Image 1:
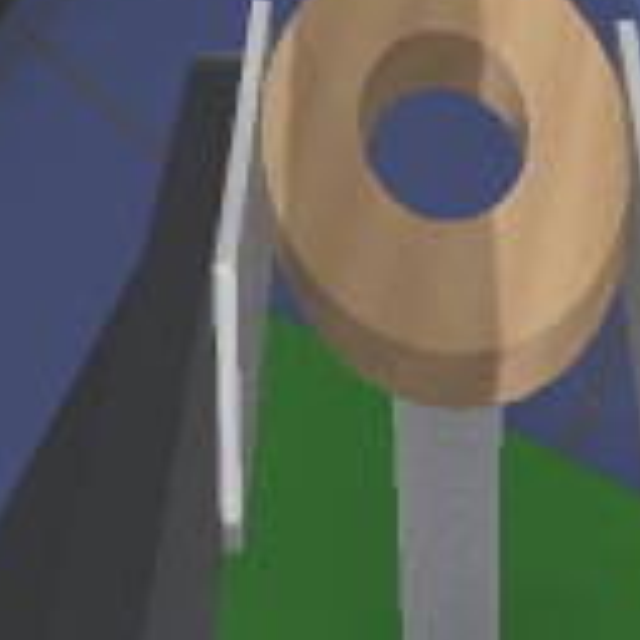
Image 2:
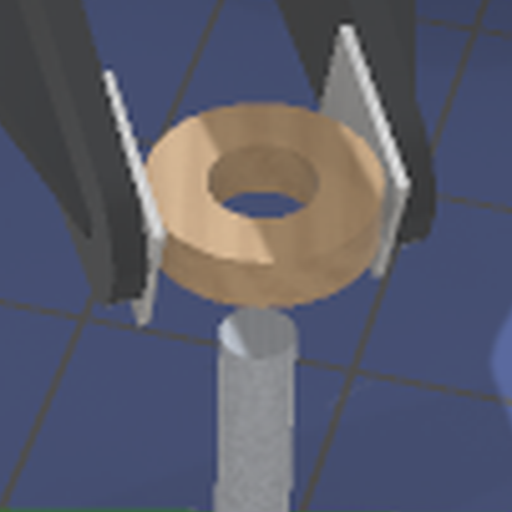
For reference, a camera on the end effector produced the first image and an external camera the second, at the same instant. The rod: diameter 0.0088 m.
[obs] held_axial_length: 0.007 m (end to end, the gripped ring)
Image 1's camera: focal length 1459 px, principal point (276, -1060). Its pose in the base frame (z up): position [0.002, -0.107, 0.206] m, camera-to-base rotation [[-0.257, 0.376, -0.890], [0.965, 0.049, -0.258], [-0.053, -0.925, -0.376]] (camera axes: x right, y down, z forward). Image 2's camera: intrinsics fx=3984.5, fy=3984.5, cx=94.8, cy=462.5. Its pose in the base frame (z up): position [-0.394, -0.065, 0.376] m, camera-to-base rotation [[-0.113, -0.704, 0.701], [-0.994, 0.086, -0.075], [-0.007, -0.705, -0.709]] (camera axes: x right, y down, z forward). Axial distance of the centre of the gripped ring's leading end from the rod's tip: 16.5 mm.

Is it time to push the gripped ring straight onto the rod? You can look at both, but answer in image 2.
Yes. It's lined up and straight, so push it straight on.
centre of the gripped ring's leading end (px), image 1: (444, 179)
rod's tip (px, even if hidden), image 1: (445, 312)
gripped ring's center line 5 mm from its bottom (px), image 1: (443, 137)
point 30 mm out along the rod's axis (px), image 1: (441, 69)
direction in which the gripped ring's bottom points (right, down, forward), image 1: [0.05, 0.93, 0.37]
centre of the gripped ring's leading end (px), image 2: (261, 228)
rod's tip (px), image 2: (258, 332)
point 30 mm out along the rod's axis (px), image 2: (263, 133)
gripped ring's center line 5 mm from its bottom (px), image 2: (262, 194)
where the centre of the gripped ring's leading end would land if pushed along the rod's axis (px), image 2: (258, 335)
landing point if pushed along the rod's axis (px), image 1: (446, 306)
